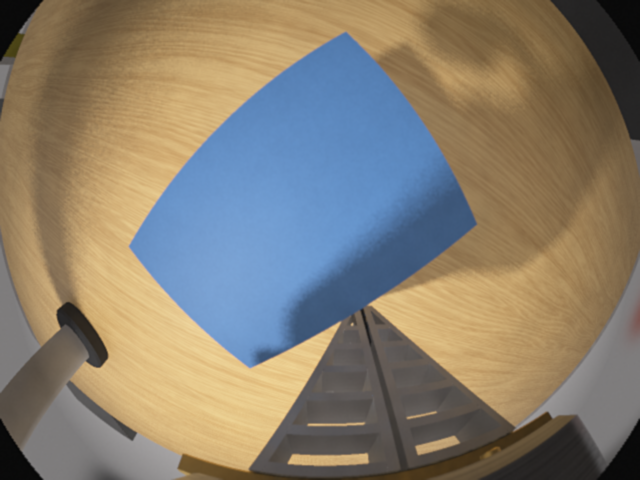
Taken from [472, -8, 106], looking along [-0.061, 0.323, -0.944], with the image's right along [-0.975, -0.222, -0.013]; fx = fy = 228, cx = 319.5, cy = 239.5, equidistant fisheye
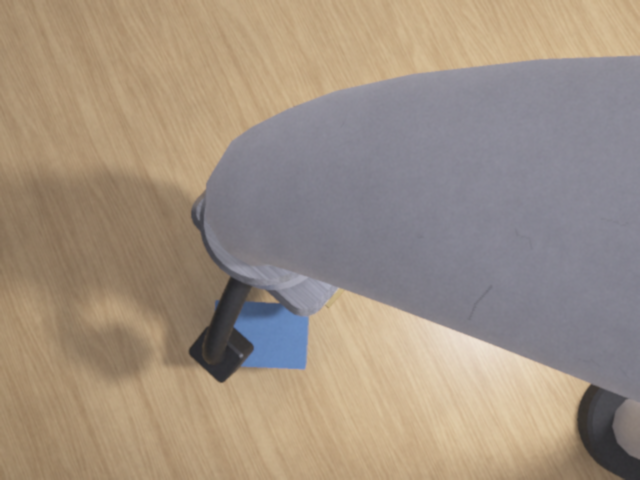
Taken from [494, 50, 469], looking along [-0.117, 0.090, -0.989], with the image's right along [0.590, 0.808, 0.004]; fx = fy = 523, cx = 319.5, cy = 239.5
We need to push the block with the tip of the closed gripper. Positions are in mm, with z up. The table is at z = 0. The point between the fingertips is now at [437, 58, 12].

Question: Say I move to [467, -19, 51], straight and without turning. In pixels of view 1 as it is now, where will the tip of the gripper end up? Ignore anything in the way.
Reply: [355, 127]

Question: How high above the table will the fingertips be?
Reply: 51 mm

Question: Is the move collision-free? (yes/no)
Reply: no

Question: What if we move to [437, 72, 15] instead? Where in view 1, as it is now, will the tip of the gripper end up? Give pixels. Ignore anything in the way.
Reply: [352, 335]
